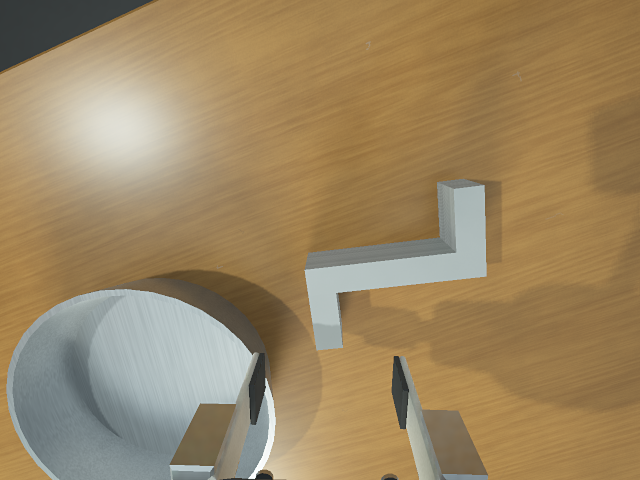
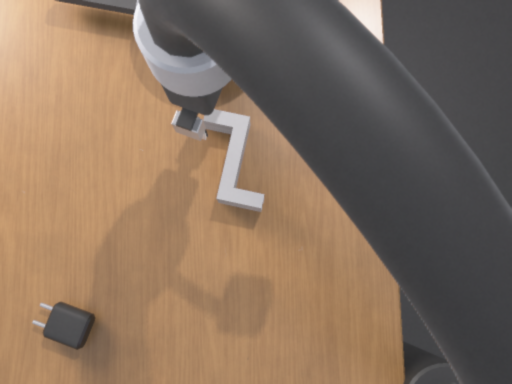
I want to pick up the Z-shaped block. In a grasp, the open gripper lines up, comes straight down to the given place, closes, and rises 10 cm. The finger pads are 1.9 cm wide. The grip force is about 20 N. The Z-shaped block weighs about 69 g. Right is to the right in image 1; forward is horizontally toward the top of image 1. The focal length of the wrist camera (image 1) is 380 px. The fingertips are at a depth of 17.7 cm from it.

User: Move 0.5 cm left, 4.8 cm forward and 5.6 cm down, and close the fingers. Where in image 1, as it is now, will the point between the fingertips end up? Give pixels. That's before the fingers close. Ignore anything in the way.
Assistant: (320, 240)

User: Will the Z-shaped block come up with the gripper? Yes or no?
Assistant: No
